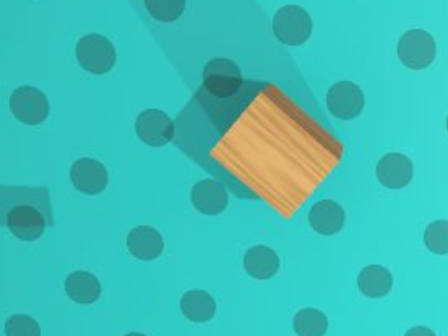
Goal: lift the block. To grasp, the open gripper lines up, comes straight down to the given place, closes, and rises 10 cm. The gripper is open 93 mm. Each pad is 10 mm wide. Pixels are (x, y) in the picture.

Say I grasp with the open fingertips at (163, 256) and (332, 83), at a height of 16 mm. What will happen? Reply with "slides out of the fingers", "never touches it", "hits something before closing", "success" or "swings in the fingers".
success
